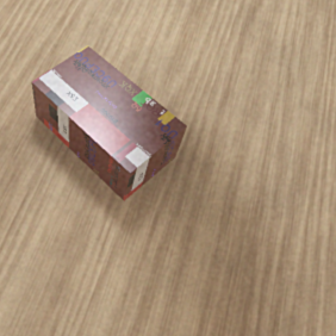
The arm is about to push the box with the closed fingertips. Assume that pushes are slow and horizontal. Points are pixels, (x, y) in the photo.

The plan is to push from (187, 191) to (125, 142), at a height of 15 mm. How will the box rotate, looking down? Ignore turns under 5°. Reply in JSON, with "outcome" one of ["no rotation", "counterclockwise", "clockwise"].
{"outcome": "no rotation"}
